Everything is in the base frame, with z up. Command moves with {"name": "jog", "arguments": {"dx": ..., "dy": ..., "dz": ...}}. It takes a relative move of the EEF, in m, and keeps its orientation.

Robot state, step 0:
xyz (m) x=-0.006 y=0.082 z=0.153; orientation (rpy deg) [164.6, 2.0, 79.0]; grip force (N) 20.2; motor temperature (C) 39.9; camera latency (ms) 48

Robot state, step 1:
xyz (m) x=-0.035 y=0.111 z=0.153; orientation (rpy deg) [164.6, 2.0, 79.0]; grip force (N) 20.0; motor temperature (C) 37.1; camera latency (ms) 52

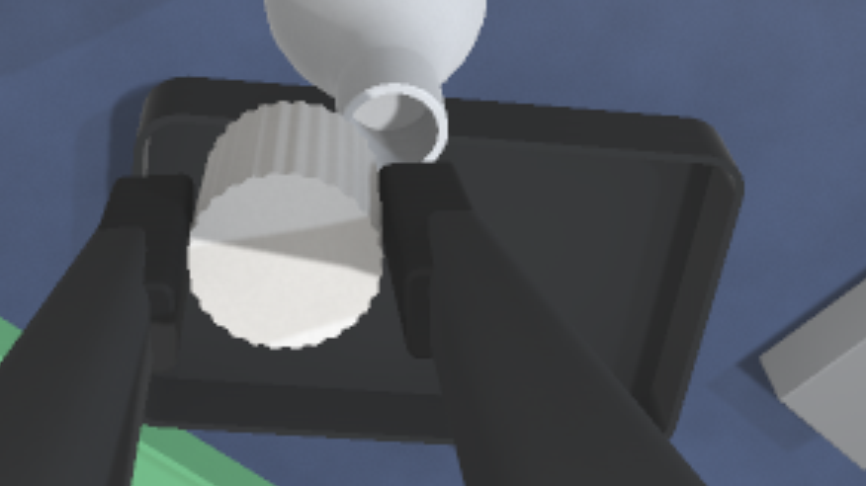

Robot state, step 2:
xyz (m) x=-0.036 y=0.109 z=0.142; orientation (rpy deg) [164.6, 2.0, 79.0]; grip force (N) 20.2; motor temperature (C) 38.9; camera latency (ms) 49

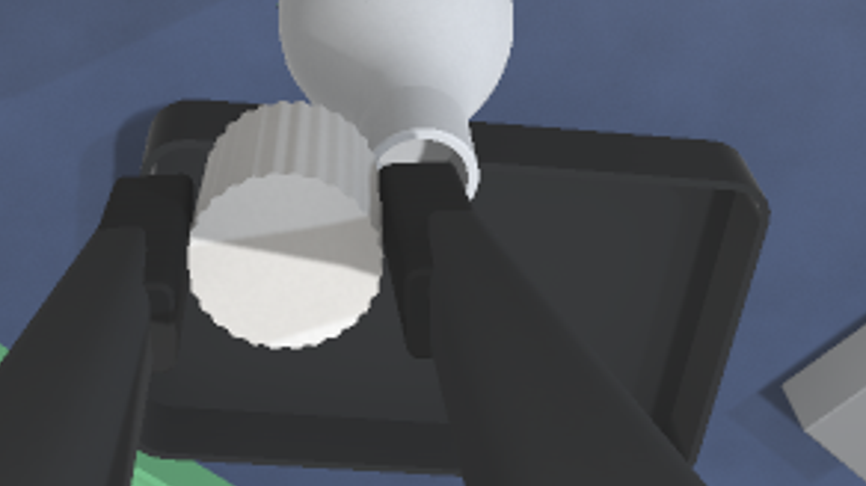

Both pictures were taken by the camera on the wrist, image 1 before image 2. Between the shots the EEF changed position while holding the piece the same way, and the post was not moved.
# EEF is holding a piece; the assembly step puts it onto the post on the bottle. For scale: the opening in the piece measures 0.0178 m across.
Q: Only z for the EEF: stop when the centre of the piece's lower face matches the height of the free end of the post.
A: {"name": "jog", "arguments": {"dx": 0.000, "dy": 0.000, "dz": -0.004}}
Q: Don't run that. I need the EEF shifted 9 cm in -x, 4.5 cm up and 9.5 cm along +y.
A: {"name": "jog", "arguments": {"dx": -0.090, "dy": 0.095, "dz": 0.045}}
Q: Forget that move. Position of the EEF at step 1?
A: x=-0.035 y=0.111 z=0.153
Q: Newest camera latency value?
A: 49 ms
